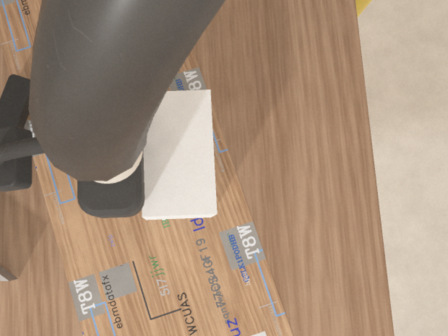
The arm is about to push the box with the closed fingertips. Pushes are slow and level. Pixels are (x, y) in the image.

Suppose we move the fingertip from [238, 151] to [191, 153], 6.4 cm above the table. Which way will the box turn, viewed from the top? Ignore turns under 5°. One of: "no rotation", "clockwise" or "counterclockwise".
no rotation
